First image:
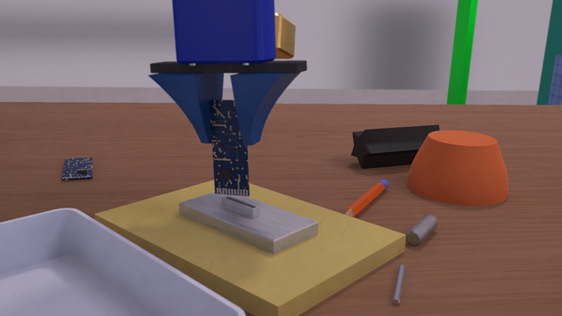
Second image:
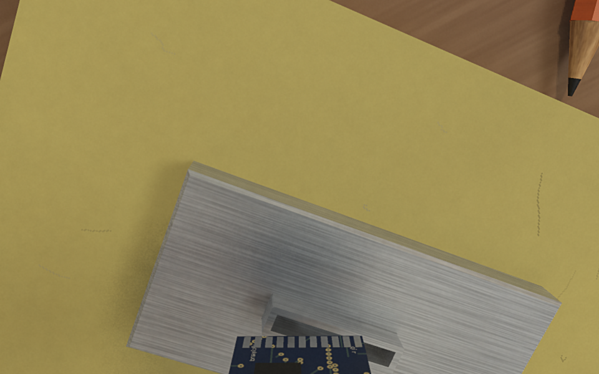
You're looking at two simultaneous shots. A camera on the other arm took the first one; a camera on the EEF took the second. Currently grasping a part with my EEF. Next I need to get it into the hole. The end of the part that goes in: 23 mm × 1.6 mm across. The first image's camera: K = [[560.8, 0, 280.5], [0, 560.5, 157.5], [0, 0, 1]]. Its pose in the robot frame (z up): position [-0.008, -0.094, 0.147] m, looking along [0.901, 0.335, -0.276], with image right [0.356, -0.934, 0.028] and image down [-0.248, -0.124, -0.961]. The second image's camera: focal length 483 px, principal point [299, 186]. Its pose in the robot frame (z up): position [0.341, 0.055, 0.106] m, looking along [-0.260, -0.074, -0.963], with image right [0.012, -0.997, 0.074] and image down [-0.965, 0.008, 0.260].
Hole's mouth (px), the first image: [240, 202]
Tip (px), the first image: [232, 194]
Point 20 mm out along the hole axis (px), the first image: [240, 171]
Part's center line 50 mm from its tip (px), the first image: [227, 115]
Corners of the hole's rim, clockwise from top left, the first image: [224, 197], [228, 196], [257, 206], [252, 208]
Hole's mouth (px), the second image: [334, 341]
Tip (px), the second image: [299, 339]
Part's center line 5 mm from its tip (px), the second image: [299, 354]
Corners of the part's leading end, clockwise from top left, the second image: [237, 335], [361, 334], [361, 342], [237, 343]
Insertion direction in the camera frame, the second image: [-0.07, -0.26, 0.96]
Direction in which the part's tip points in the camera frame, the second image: [0.00, -0.24, 0.97]
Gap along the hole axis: 3.0 mm
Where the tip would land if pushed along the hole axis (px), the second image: [298, 330]
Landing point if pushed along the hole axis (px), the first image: [232, 199]

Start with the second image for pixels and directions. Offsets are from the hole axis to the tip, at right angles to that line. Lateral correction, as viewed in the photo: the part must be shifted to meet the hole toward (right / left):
Right

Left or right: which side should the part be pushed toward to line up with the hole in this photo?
right

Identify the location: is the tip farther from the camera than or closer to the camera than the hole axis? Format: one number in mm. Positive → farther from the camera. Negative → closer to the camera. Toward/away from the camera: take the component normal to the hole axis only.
-3.9

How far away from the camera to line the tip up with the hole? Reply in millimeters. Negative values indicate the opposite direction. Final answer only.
3.9

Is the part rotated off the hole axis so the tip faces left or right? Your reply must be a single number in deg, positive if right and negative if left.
4

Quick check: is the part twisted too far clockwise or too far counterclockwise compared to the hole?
counterclockwise

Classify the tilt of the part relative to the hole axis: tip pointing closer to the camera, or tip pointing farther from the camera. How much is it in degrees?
Farther, 2°
